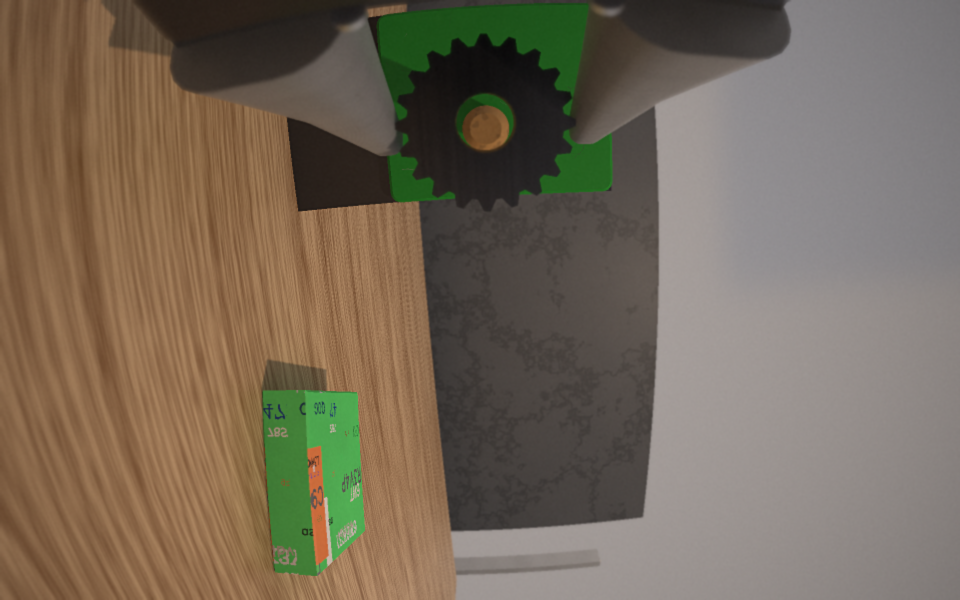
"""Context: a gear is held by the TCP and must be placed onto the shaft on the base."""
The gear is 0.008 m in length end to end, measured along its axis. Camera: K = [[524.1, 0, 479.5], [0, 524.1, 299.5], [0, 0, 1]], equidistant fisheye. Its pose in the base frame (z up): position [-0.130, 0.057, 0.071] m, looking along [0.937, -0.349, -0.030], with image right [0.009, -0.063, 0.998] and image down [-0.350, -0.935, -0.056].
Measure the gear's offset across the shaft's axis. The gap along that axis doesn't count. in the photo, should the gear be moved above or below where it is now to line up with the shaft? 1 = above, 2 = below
2

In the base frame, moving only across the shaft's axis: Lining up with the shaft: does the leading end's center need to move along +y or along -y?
-y

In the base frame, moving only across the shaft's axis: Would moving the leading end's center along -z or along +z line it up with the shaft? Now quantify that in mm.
+z, 0.1 mm

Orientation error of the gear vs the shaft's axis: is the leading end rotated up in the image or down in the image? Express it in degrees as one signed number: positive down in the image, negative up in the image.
0

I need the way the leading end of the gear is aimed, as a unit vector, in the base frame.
[1.00, 0.00, -0.02]

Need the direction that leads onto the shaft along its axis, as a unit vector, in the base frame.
[1.00, 0.00, 0.00]

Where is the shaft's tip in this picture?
(485, 128)

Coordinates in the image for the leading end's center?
(484, 122)

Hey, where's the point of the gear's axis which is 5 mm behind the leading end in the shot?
(485, 122)

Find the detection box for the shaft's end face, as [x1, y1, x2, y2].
[469, 113, 501, 144]

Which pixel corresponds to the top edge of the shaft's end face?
(485, 113)

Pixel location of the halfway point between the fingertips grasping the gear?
(485, 134)

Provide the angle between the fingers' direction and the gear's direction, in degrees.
31°

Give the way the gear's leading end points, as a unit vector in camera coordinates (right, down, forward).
[-0.01, -0.35, 0.94]

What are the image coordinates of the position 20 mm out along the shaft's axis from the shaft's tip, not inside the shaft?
(486, 131)

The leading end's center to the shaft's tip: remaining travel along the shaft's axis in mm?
Unclear from nearly end-on: roughly 4 to 19 mm. A look from the side would settle it.

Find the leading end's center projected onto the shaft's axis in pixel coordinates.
(485, 131)

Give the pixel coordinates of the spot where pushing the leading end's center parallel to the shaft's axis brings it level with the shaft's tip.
(484, 121)

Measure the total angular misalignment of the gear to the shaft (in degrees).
1°
